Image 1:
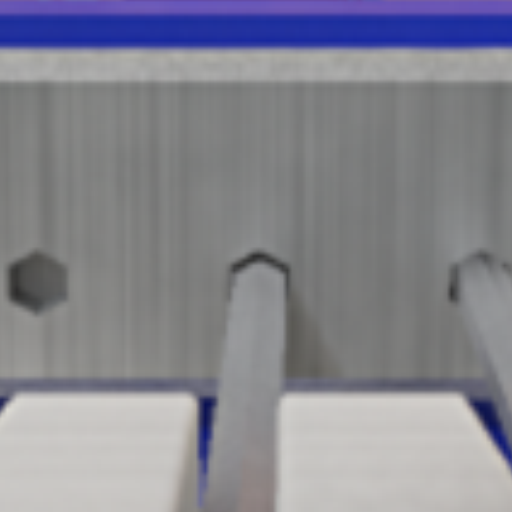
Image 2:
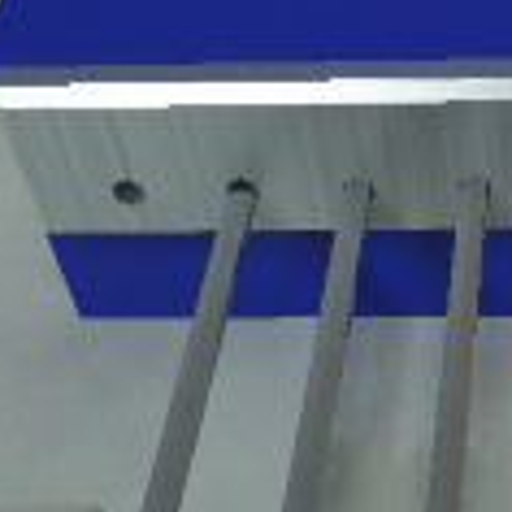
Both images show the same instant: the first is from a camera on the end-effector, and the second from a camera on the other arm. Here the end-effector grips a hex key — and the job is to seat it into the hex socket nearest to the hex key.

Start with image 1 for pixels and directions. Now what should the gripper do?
It's lined up and straight, so slide it straight in.
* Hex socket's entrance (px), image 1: [258, 283]
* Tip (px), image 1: [260, 287]
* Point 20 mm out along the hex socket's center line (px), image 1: [253, 342]
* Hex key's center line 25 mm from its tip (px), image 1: [253, 366]
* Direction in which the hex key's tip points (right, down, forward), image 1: [0.00, -0.15, 0.99]
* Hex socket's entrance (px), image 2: [243, 191]
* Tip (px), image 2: [241, 200]
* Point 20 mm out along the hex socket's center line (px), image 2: [215, 296]
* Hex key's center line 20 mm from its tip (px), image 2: [213, 307]
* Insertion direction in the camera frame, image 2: [0.04, -0.75, 0.66]
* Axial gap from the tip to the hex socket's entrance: 1.8 mm
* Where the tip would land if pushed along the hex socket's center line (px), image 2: [244, 191]
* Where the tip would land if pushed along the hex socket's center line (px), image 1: [260, 282]
